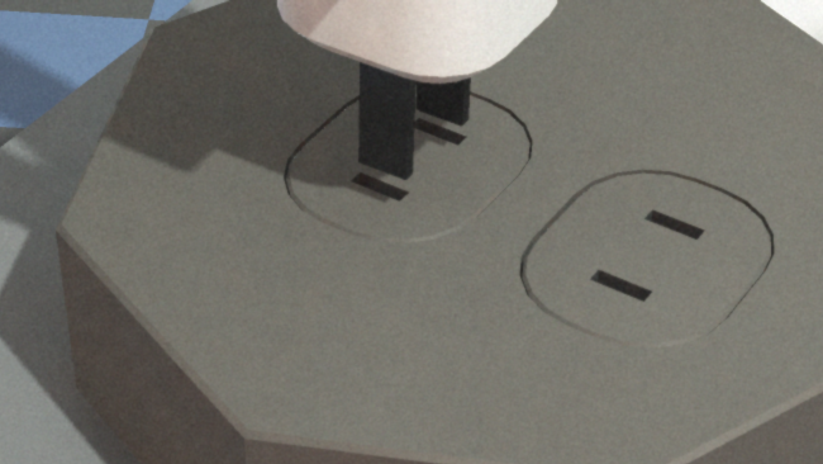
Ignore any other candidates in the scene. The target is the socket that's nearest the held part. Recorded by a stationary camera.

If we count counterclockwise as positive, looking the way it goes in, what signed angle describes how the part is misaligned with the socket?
1.9°
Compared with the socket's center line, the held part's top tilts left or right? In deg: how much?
right, 1.2°
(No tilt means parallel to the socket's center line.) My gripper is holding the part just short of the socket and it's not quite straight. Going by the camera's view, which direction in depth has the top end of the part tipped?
Away from the camera
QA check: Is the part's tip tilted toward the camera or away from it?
The tip is tilted 2.1° toward the camera.
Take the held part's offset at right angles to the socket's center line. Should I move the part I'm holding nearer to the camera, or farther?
I should move it farther.
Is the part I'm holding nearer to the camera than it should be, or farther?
It's nearer than it should be.
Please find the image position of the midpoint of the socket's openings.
[409, 158]
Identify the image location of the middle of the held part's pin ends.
[414, 143]
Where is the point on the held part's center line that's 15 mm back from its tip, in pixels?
[417, 32]
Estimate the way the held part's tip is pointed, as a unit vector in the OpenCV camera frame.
[-0.06, 0.76, 0.64]
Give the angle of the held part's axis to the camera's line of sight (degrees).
54.9°
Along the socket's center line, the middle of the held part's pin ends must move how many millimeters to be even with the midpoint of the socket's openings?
4.7 mm
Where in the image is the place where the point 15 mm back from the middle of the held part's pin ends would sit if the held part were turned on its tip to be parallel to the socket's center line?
[415, 34]
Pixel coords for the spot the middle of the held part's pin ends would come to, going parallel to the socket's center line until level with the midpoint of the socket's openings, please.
[414, 175]
